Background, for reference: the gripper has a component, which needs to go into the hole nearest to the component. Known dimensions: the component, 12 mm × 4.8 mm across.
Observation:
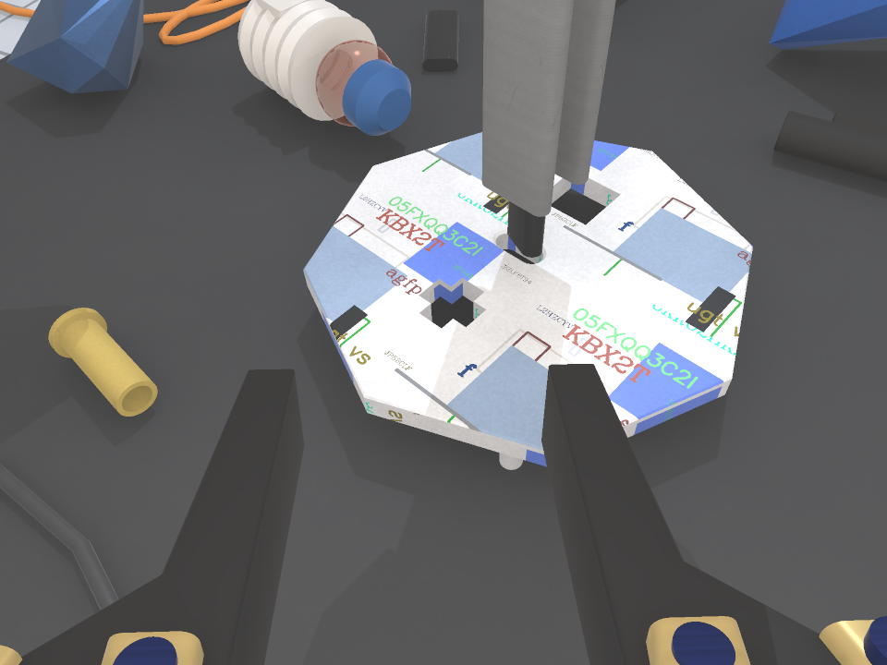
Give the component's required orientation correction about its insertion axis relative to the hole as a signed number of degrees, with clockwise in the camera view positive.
-26°
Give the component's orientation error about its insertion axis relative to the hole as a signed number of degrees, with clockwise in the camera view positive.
26°
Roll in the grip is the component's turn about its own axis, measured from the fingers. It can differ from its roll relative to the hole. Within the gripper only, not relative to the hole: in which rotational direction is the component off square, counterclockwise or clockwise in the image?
Clockwise
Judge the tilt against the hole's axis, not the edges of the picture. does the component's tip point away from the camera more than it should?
no
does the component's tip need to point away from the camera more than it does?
yes
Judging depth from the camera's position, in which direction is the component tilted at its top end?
Away from the camera's position
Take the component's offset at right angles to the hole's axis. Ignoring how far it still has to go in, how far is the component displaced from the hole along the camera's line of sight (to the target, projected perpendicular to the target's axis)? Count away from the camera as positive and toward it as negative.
-4 mm
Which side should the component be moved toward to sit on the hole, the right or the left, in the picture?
left
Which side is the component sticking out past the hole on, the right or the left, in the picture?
right
